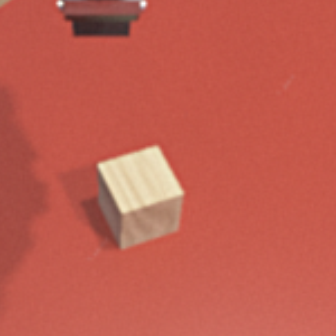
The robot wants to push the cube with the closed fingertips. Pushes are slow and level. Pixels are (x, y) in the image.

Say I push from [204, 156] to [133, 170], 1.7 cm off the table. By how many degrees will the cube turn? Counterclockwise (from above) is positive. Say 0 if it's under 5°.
24
